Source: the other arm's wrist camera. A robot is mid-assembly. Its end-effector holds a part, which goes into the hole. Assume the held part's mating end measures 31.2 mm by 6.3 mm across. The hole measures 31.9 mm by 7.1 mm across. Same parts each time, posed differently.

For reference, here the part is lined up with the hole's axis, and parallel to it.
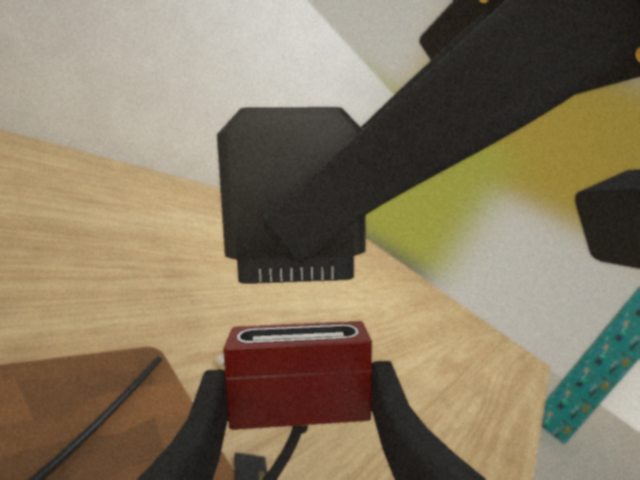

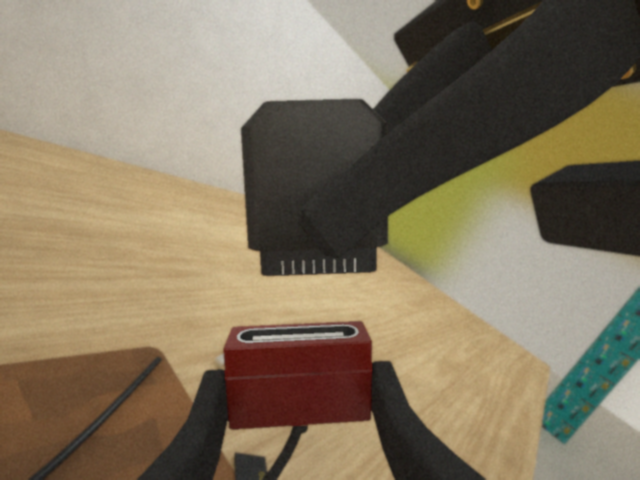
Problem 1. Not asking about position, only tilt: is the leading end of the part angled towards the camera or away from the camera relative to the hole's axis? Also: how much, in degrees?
Towards, 2°
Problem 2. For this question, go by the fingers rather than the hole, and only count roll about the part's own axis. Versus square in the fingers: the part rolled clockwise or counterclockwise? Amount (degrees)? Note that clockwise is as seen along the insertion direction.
Clockwise, 15°
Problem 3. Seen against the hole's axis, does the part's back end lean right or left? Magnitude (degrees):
Left, 1°
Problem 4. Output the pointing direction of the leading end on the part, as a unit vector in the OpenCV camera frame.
[0.03, 0.99, 0.15]

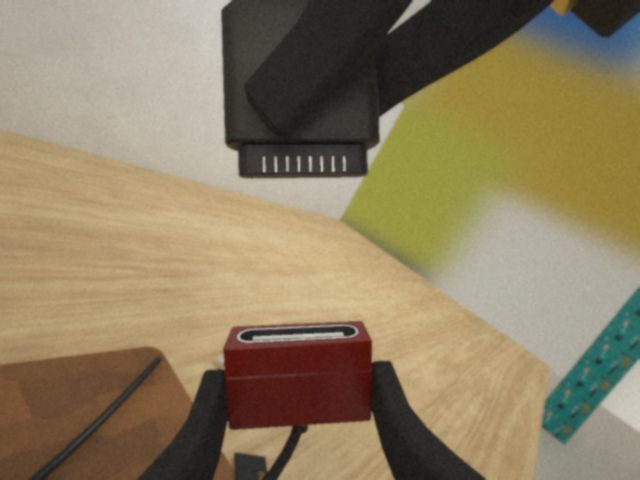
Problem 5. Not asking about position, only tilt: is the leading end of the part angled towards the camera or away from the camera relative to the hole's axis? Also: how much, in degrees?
Towards, 10°
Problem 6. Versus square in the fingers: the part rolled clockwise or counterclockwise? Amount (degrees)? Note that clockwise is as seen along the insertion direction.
Counterclockwise, 29°
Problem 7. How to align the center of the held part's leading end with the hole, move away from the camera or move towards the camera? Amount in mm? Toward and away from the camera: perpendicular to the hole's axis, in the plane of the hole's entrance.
Away, 5.1 mm
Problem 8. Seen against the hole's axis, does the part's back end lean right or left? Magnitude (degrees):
0°
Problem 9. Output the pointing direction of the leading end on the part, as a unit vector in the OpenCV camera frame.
[0.03, 1.00, 0.00]

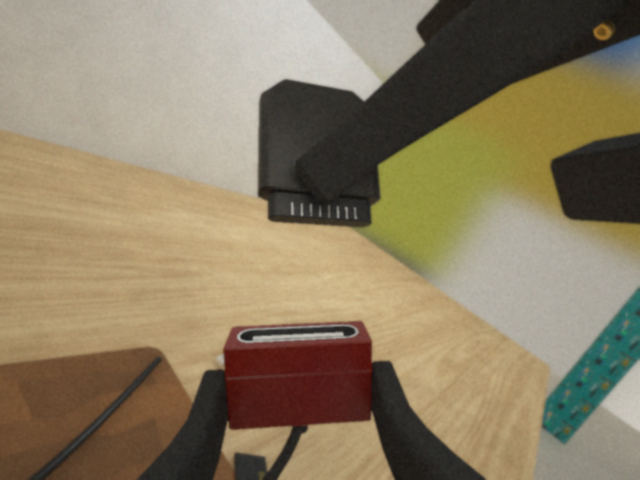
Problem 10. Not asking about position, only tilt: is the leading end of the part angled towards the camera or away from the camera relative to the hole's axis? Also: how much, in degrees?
Towards, 25°
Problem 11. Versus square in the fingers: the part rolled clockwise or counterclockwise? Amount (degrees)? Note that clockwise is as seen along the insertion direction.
Counterclockwise, 12°
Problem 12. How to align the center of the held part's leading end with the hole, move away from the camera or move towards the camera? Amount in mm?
Towards, 9.8 mm
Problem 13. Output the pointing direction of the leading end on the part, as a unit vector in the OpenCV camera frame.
[0.03, 0.97, -0.25]

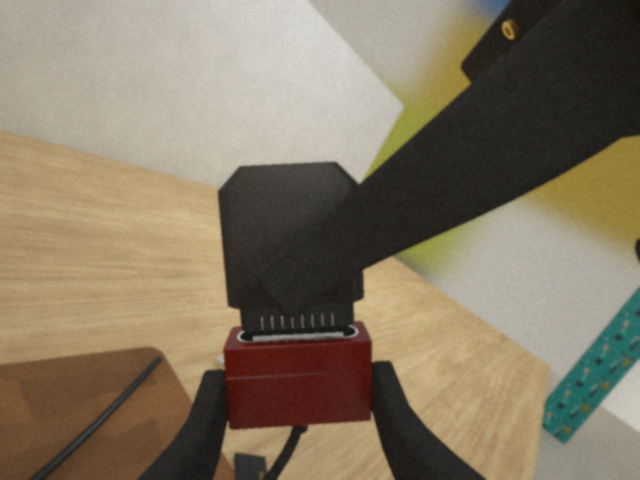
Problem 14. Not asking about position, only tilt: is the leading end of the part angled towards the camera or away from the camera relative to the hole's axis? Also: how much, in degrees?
Towards, 2°
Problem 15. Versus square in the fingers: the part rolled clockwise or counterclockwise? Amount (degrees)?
Counterclockwise, 11°
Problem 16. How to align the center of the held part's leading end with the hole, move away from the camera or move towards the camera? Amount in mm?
0.0 mm
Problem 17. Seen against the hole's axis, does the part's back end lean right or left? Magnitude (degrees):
Left, 2°
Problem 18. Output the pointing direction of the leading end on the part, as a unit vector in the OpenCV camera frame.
[0.05, 0.99, 0.14]
